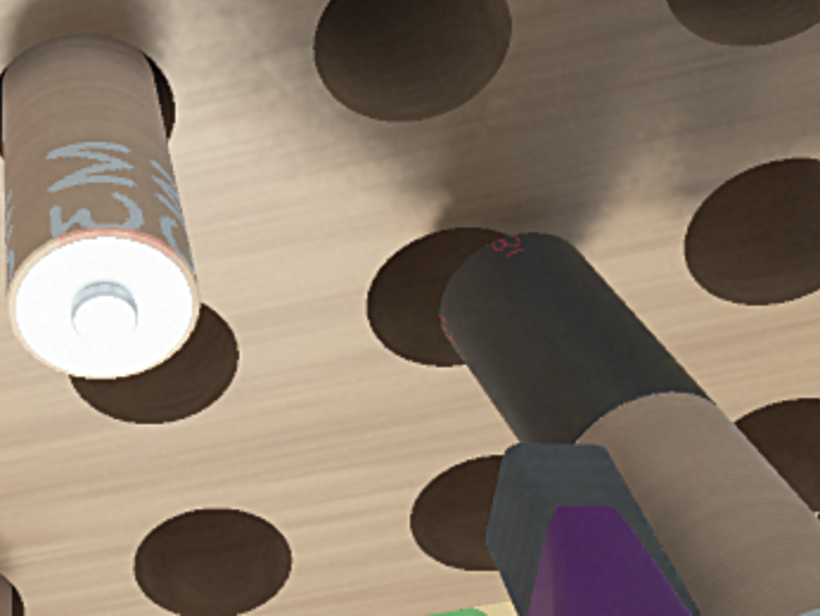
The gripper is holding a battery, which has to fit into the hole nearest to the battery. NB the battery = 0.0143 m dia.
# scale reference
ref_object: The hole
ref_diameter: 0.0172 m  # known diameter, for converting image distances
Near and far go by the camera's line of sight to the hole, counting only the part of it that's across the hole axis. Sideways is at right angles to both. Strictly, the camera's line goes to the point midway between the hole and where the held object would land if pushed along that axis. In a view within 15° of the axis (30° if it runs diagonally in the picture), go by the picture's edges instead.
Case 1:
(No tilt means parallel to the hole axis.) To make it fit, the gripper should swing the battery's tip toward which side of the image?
Right

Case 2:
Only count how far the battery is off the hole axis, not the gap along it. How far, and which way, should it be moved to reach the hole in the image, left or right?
4.8 mm left

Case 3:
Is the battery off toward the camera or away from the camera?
toward the camera
